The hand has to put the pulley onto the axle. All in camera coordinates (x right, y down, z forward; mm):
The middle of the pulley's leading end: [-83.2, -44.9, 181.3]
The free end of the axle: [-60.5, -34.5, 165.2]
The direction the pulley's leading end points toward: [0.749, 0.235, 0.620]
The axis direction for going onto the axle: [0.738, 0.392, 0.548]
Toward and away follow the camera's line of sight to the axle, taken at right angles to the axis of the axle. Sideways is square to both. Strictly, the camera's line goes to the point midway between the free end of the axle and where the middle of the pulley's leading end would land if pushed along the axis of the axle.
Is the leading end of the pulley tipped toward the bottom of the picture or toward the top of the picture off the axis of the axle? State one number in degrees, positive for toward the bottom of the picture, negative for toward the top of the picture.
-8
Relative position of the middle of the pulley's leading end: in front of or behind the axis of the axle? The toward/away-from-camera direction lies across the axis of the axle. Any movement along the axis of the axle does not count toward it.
Behind
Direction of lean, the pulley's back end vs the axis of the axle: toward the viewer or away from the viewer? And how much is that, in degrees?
Toward, 6°
